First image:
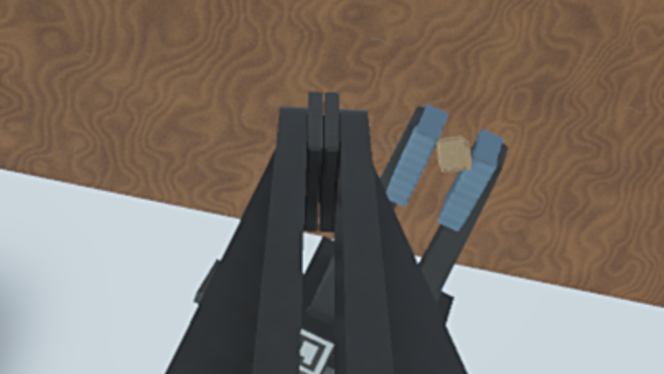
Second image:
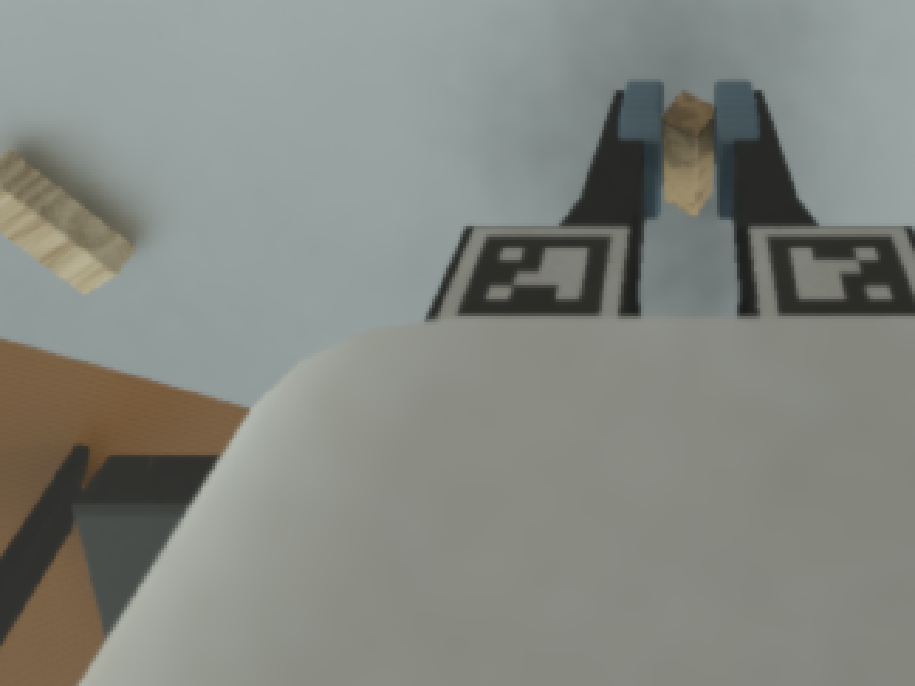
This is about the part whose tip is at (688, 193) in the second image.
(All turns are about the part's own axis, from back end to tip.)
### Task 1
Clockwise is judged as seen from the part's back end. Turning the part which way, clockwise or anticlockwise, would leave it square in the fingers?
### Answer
anticlockwise
